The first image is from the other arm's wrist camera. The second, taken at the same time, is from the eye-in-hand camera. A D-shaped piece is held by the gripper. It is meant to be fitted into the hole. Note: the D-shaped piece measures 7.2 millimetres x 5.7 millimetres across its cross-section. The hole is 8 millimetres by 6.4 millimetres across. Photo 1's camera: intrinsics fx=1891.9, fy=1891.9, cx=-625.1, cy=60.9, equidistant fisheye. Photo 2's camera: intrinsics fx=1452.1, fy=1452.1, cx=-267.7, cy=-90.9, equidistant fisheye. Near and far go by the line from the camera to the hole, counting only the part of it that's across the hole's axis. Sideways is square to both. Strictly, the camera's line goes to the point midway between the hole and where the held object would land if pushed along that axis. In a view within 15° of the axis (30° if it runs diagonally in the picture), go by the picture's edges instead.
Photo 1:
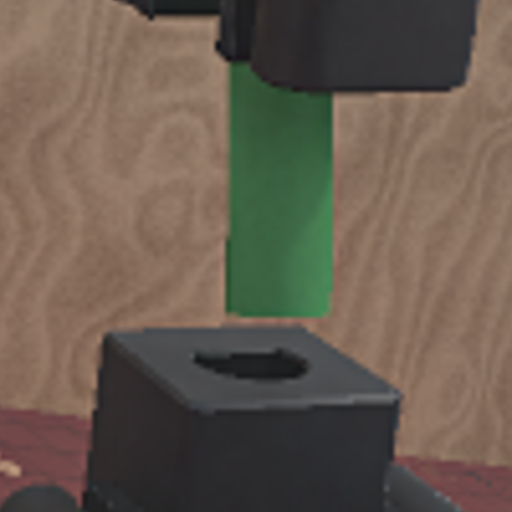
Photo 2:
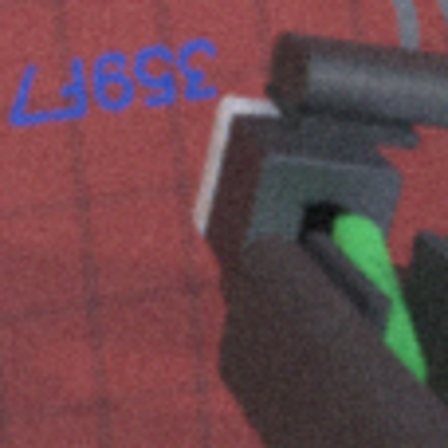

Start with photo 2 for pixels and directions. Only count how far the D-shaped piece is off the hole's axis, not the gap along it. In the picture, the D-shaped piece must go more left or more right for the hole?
More left
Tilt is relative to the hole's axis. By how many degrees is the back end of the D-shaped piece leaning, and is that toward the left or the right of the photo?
12°, toward the left.
